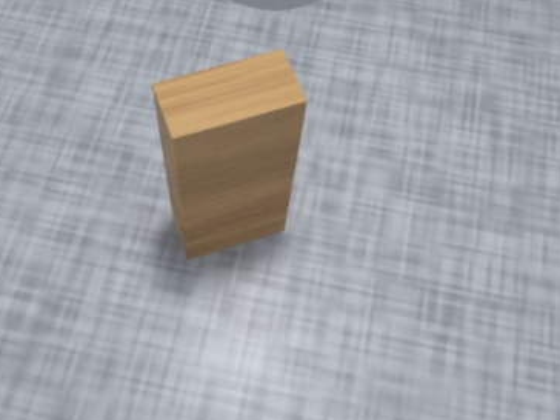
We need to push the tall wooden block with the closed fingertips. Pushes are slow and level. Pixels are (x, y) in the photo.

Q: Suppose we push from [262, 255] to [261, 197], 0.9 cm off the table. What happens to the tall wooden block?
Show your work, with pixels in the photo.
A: In the photo, it goes mostly up.
The center of mass is at [228, 168]. Projected to the push's height, it's at [228, 216].
The push's line passes right of the center of mass.
Pushing up, right of the center of mass, turns it counterclockwise.
Answer: It slides, and turns counterclockwise by about 20° (seen from above).
